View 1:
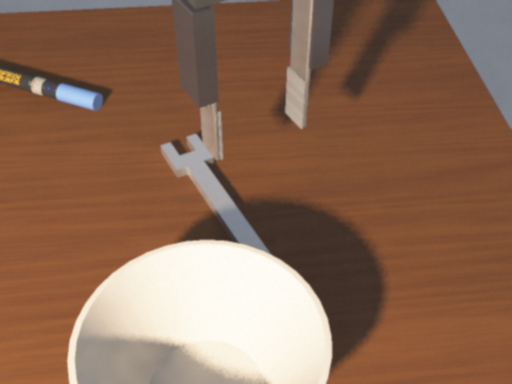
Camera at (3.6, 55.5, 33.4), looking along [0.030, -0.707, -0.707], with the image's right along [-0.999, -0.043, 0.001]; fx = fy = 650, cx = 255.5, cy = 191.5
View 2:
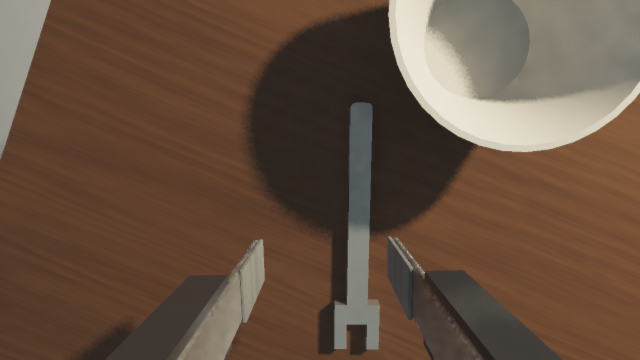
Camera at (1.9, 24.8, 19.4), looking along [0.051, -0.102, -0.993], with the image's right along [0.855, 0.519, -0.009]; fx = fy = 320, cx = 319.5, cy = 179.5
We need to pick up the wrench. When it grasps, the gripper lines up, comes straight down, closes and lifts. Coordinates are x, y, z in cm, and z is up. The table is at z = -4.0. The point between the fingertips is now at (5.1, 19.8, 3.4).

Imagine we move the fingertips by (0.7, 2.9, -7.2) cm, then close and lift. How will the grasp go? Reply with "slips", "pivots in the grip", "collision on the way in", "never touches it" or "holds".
holds
